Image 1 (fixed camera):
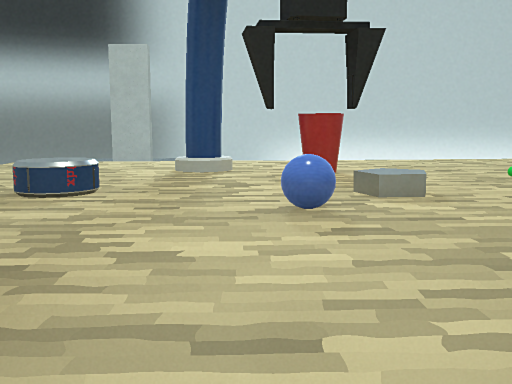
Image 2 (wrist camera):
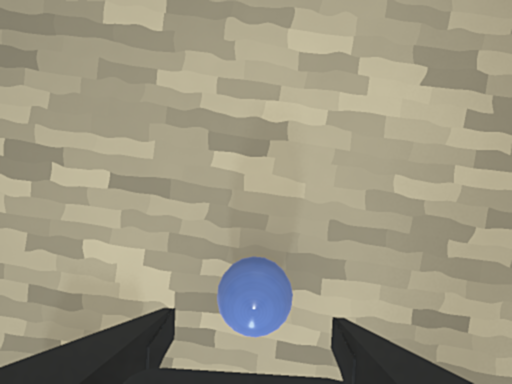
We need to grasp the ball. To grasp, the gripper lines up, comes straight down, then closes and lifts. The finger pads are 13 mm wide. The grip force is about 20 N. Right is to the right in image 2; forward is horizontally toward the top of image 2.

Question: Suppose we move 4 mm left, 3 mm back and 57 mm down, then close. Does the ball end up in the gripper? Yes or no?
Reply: Yes

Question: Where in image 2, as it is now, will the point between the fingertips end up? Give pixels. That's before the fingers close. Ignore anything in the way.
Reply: (249, 284)

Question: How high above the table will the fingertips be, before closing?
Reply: 27 mm
